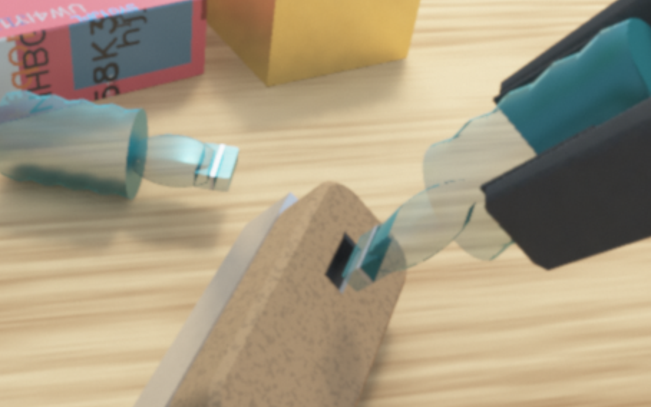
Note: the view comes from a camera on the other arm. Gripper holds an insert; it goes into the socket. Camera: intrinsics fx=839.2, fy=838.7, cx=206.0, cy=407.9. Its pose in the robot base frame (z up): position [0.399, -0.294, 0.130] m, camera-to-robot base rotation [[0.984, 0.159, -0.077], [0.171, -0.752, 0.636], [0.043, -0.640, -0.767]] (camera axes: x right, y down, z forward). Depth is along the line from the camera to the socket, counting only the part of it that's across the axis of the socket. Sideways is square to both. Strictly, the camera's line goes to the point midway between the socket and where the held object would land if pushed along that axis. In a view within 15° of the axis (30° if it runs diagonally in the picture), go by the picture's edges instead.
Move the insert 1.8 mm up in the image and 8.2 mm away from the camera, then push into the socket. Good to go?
Yes. It's already straight, so go ahead.
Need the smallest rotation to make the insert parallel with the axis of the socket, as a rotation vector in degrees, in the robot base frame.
[0, 0, 0]
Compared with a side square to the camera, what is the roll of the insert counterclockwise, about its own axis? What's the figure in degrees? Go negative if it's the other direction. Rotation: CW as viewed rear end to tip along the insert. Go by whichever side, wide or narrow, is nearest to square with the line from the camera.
22
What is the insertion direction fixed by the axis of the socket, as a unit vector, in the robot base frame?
[-0.60, 0.13, -0.79]
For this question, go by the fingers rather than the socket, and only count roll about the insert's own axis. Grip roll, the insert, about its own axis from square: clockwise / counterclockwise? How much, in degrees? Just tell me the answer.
clockwise, 9 degrees
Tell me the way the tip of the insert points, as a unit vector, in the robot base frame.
[-0.60, 0.13, -0.79]
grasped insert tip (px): [358, 263]
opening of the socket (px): [343, 262]
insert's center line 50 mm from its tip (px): [596, 124]
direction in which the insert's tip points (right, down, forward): [-0.61, 0.31, 0.73]
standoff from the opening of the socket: 8.4 mm
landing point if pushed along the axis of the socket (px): [328, 281]
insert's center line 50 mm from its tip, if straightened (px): [595, 123]
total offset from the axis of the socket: 8.4 mm
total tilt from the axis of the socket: 0 degrees
